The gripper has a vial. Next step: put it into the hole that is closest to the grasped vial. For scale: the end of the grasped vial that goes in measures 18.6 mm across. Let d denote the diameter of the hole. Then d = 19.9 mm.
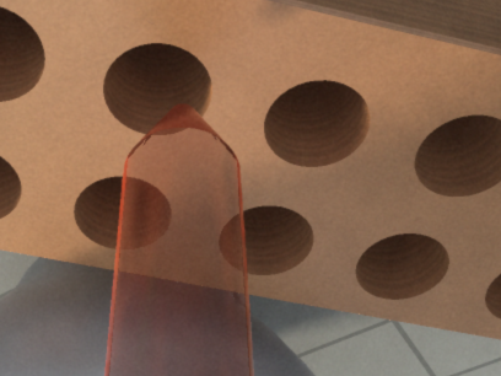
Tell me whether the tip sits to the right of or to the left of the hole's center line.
right
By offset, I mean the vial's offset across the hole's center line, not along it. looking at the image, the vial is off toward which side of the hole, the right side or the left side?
the right side
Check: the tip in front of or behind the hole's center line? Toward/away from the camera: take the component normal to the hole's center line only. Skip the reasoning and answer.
in front
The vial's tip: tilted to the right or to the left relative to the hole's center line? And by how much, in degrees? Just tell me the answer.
1° right
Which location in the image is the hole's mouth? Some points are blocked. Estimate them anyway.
(157, 91)
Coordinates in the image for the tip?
(182, 114)
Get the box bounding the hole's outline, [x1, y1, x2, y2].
[103, 43, 211, 135]
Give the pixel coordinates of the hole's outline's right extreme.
(212, 91)
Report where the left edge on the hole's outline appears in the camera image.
(103, 90)
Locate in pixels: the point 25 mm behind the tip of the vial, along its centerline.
(181, 209)
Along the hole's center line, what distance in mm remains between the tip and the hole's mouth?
10.0 mm
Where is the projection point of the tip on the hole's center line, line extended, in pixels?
(156, 122)
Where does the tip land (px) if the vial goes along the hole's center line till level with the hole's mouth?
(182, 83)
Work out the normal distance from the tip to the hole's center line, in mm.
4.8
